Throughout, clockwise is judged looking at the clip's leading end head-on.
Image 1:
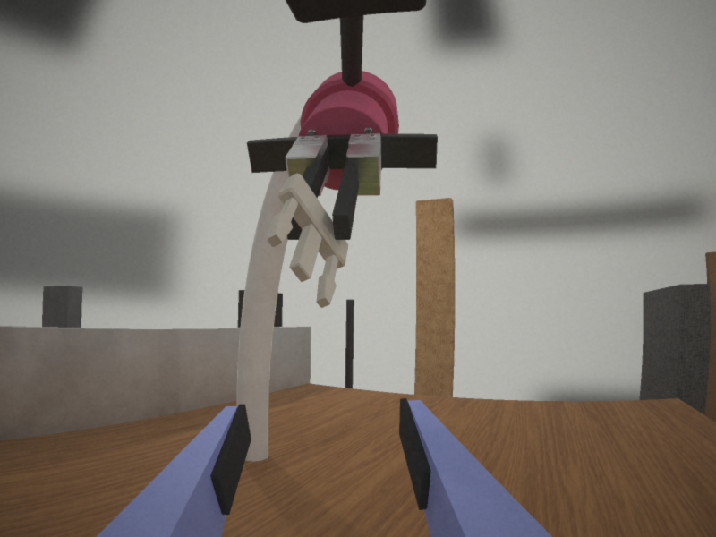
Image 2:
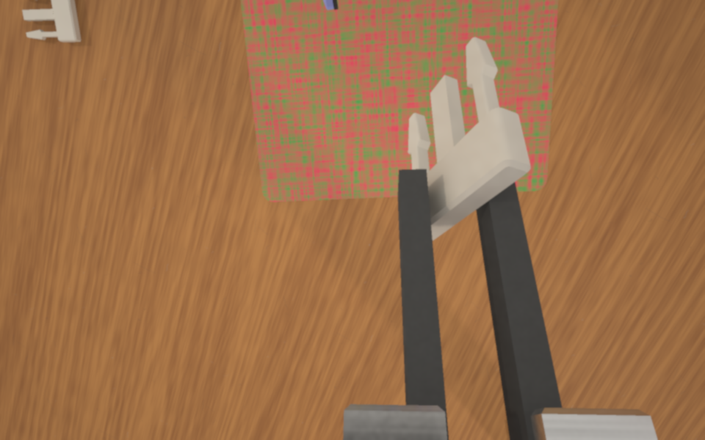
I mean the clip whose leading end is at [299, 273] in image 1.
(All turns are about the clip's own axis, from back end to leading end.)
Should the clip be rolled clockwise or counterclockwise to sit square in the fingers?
Clockwise
